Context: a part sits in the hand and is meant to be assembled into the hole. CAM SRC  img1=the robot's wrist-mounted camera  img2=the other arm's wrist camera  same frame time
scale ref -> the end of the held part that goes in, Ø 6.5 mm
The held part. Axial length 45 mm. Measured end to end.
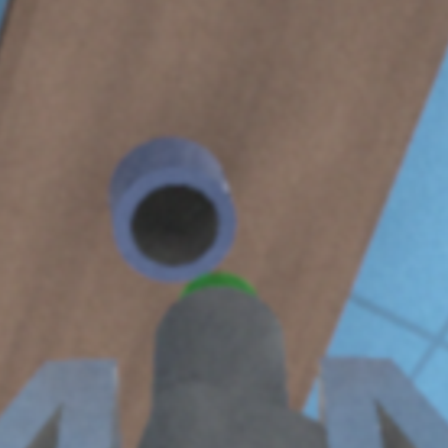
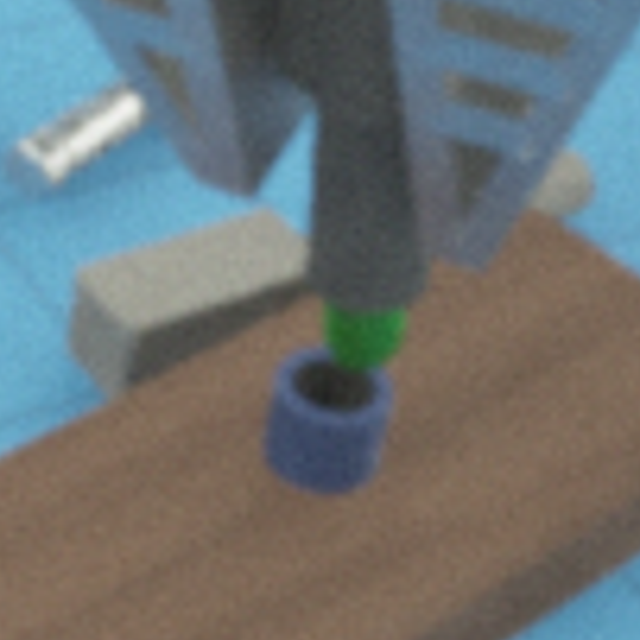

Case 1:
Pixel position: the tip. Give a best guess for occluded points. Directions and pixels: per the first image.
[218, 299]

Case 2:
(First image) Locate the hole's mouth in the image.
[175, 225]

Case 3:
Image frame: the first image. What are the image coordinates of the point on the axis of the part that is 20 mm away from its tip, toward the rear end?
[219, 425]

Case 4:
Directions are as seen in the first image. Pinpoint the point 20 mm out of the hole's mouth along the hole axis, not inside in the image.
[197, 322]

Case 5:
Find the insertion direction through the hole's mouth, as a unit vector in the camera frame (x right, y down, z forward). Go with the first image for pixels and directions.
[-0.05, -0.42, 0.91]

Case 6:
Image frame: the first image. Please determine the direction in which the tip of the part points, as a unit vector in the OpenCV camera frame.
[0.05, -0.47, 0.88]

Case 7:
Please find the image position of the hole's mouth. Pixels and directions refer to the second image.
[334, 385]

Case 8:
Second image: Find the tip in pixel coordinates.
[361, 351]

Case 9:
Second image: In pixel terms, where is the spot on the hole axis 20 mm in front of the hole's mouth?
[375, 193]

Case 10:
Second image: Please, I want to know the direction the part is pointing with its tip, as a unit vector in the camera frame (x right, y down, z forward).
[0.00, 0.78, 0.62]

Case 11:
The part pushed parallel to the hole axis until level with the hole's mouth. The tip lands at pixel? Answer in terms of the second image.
[346, 421]

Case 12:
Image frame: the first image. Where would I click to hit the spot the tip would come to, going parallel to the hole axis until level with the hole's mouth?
[208, 264]

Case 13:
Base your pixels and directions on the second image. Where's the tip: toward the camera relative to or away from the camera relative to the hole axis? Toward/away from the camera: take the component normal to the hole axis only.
toward

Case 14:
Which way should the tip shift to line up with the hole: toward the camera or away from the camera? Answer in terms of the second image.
away

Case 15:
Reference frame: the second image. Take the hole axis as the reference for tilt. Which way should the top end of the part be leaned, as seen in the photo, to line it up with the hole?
Right

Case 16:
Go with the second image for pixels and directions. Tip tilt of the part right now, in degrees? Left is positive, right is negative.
-6°

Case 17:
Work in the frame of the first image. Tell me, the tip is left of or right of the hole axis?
right

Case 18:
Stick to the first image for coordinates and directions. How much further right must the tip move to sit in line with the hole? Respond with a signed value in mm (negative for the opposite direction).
-1.9
